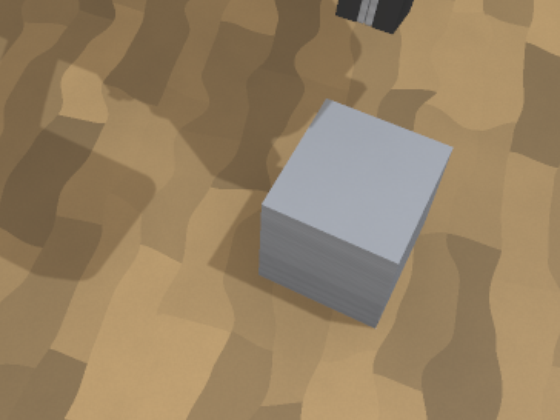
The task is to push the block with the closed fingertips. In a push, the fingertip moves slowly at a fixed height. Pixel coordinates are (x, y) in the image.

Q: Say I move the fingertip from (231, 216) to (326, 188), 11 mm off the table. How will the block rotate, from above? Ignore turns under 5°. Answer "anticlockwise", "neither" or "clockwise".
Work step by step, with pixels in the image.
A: In the image, it goes mostly right.
The center of mass is at (351, 214). Projected to the push's height, it's at (347, 230).
The push's line passes above the center of mass.
Pushing right, above the center of mass, turns it clockwise.
Answer: clockwise
